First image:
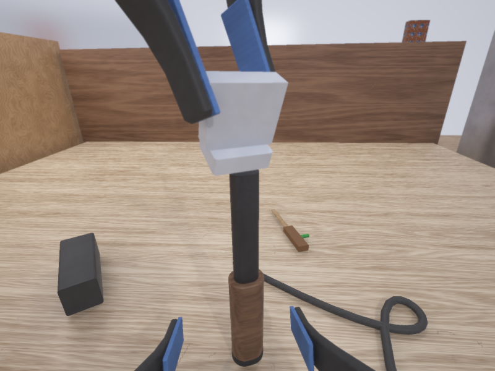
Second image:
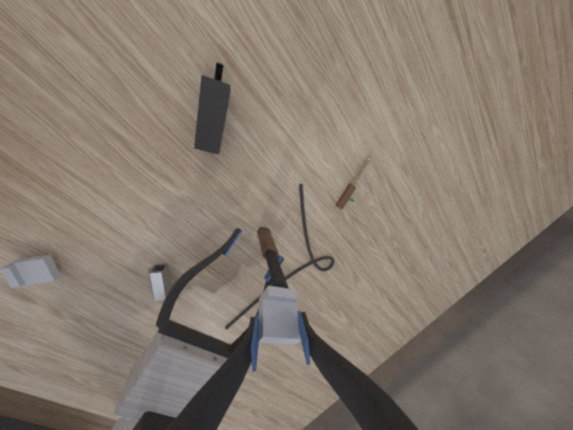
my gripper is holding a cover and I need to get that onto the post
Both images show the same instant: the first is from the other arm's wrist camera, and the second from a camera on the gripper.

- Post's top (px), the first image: [244, 171]
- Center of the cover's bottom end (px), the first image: [233, 156]
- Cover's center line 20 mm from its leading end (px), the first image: [240, 114]
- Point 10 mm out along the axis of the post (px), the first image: [243, 150]
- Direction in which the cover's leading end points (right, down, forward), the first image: [-0.16, 0.72, 0.67]
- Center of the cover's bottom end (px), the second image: [277, 294]
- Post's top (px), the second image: [281, 288]
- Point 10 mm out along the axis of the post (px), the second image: [283, 296]
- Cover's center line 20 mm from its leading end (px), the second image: [279, 319]
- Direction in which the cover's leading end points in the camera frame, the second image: [-0.10, -0.64, 0.76]
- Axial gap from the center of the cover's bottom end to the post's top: 0.8 cm
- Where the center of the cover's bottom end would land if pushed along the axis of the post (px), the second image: [275, 288]
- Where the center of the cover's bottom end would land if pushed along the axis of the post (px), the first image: [234, 173]
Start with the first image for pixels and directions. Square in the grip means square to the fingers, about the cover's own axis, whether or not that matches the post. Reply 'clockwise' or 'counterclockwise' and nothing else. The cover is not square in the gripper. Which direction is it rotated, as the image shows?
clockwise
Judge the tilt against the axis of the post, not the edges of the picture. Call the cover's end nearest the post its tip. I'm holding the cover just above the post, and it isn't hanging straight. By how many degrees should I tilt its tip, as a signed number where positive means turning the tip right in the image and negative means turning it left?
9.3°
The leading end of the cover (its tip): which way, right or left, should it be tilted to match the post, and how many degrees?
Right, 9.3°
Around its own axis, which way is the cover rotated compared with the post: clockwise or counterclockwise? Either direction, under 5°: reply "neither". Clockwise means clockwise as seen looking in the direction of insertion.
Counterclockwise
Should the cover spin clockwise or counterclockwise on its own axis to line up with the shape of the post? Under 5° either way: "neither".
Clockwise
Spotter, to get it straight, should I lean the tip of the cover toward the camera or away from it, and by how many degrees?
Toward the camera, 20.0°
